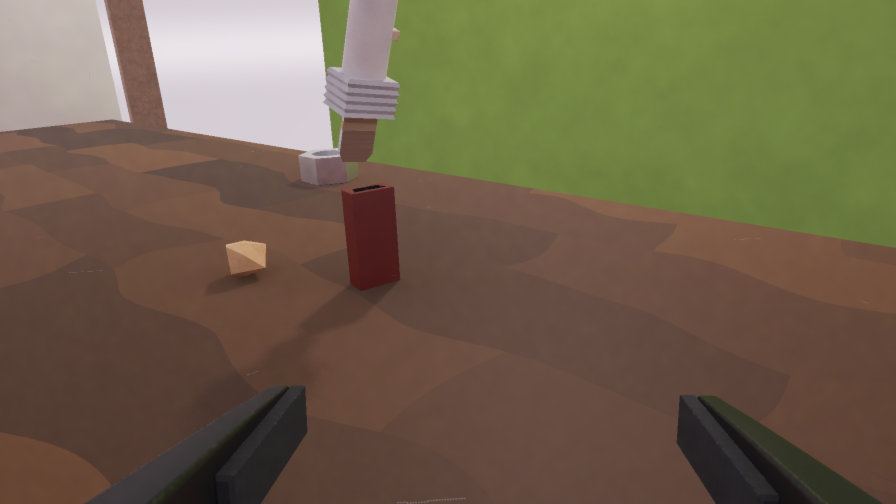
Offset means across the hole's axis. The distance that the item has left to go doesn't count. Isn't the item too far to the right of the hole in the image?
No
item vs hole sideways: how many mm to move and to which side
4.5 mm, right
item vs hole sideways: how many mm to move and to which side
4.5 mm, right
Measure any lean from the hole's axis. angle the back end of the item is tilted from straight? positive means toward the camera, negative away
+8°
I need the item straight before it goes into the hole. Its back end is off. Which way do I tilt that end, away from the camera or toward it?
Away from the camera.
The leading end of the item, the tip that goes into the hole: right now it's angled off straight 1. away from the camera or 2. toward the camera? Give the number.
1
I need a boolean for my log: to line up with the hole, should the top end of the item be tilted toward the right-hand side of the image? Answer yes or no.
no
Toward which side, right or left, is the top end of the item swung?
right
